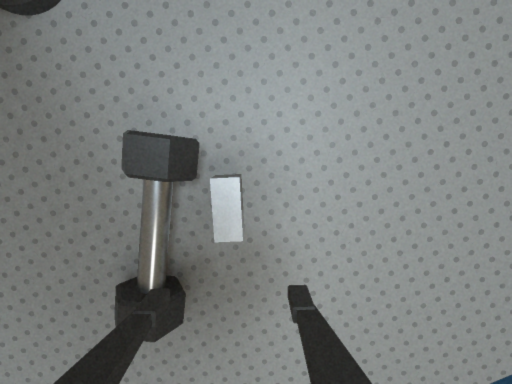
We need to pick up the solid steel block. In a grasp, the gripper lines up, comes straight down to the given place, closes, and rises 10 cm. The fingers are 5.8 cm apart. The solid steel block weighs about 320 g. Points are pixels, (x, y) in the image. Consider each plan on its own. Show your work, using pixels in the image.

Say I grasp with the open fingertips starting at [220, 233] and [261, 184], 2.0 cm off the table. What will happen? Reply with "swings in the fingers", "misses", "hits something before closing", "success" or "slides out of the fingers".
Way in: a finger hits the solid steel block at [214, 235].
Answer: hits something before closing

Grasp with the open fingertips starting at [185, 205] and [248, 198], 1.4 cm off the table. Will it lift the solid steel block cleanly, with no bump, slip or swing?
Way in: a finger hits the dumbbell at [168, 207].
Answer: No

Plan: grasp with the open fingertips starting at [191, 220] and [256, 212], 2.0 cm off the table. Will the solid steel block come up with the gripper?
Way in: clear.
The fingers overlap it by 1.1 cm from their tips.
Width at the pads: 2.4 cm
Once gripped, the pads press on it about 5° from head-on.
Weight: about 320 g
Center of mass: [228, 206], 0.7 cm horizontally from the middle of where it's gripped
The pads can hold that.
Answer: Yes

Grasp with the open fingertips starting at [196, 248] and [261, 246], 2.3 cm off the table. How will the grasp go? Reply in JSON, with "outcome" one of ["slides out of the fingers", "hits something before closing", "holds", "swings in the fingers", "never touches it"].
Way in: clear.
Between the pads: nothing. They close 0.5 cm to the side of it.
Answer: {"outcome": "never touches it"}

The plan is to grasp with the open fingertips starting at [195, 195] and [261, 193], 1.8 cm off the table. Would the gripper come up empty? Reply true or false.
Way in: clear.
The fingers overlap it by 1.3 cm from their tips.
Width at the pads: 2.4 cm
Once gripped, the pads press on it head-on.
Weight: about 320 g
Center of mass: [228, 206], 1.1 cm horizontally from the middle of where it's gripped
The pads can hold that.
Answer: false

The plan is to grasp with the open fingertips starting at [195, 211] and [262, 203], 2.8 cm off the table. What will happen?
Way in: clear.
The fingers overlap it by 0.3 cm from their tips.
Width at the pads: 2.4 cm
Once gripped, the pads press on it head-on.
Weight: about 320 g
Center of mass: [228, 206], 0.2 cm horizontally from the middle of where it's gripped
The pads can hold that.
Answer: It's held firmly, and lifts cleanly.

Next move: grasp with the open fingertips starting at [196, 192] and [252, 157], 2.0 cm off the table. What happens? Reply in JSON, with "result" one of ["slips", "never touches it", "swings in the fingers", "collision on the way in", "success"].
Way in: clear.
The fingers overlap it by 1.1 cm from their tips.
They meet a corner or a slope.
That's too steep for friction to hold.
Answer: {"result": "slips"}

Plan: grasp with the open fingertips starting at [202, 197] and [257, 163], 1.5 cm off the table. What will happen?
Way in: clear.
The fingers overlap it by 1.6 cm from their tips.
They meet a corner or a slope.
That's too steep for friction to hold.
Answer: It slips out as the fingers close.
